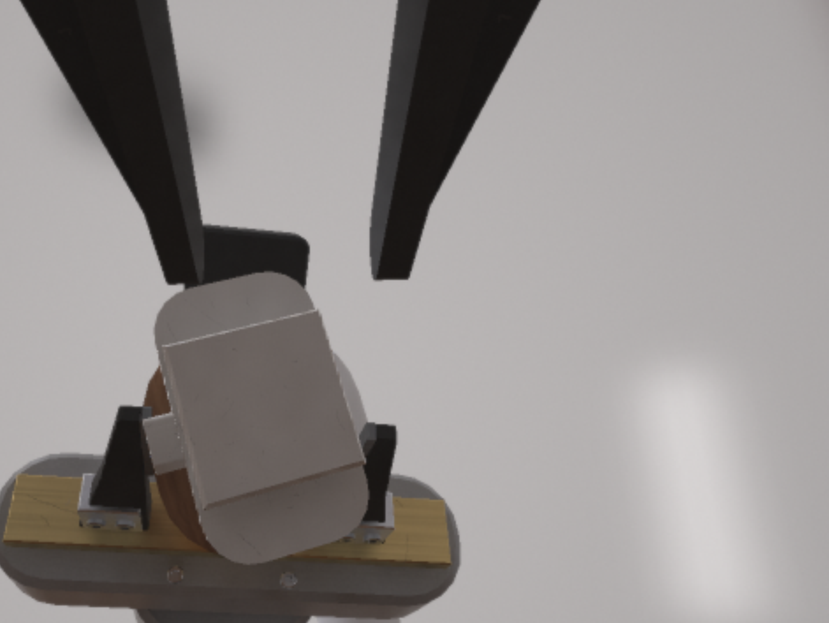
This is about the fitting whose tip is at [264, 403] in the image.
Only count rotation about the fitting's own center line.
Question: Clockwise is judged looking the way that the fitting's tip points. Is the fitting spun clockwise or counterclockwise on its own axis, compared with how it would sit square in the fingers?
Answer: clockwise

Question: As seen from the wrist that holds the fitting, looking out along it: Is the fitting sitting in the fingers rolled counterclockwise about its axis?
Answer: no

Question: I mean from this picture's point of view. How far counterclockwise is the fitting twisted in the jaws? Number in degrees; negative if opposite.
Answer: 18.9
